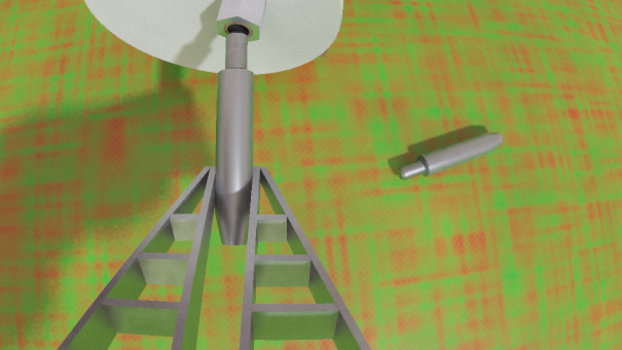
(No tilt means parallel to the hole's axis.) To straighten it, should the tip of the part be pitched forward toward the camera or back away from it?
The tip should be pitched back away from the camera.
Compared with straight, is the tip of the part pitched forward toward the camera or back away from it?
The tip is pitched forward toward the camera.
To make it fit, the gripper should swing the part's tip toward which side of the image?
Right
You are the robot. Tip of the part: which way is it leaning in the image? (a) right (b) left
b
